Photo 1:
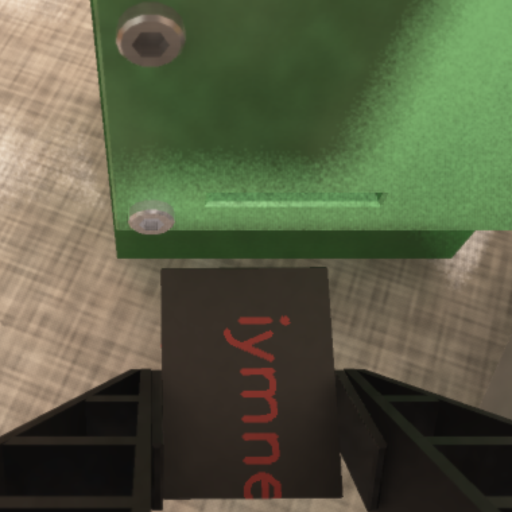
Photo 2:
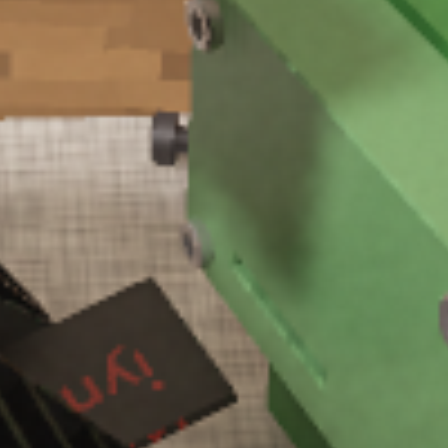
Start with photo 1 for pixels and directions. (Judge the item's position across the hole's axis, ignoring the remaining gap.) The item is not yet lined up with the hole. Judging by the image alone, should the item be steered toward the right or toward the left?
Toward the right
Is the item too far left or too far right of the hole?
left
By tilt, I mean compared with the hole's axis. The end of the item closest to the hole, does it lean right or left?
It leans right.
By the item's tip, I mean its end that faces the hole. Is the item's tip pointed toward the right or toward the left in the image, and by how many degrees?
Toward the right, 2°
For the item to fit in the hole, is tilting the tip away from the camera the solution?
Yes
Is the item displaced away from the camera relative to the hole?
Yes
